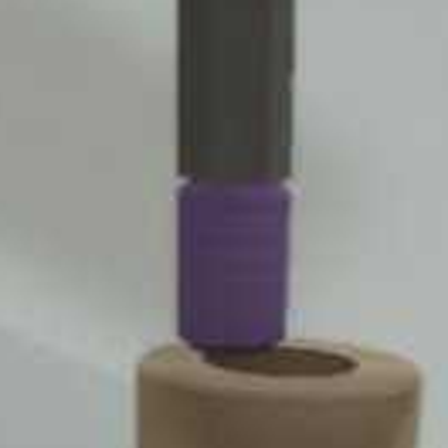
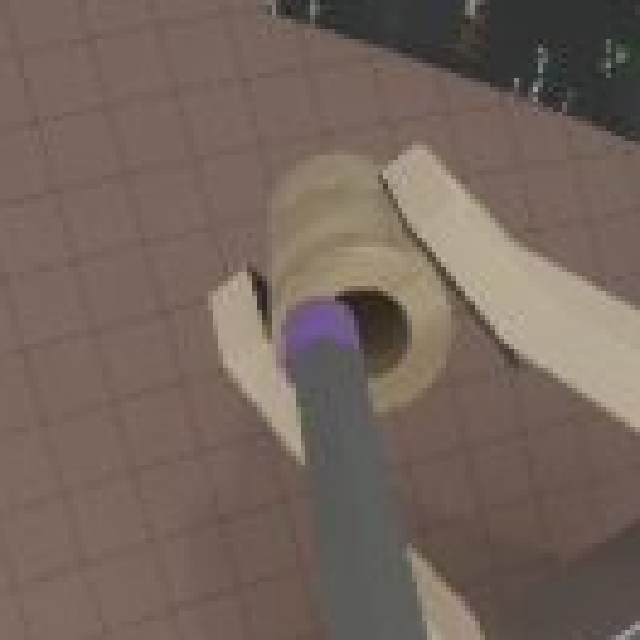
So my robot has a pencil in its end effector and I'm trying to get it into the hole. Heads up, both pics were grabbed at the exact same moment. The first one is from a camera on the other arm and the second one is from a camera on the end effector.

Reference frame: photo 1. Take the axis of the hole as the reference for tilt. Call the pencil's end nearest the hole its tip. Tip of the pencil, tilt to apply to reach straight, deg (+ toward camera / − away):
3°
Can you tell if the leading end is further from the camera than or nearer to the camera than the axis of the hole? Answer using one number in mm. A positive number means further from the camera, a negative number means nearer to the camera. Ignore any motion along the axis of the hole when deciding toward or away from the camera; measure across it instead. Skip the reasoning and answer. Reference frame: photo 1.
+3.6
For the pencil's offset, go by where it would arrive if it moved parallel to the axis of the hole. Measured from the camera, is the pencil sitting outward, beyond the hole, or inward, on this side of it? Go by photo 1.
Outward
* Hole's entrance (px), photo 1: (280, 360)
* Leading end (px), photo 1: (230, 345)
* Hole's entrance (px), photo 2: (361, 334)
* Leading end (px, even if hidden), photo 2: (318, 327)
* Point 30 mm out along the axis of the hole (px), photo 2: (379, 424)
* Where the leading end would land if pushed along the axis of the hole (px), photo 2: (318, 326)
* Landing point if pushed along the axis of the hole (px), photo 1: (230, 349)
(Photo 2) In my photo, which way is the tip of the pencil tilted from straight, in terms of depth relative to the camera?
Toward the camera
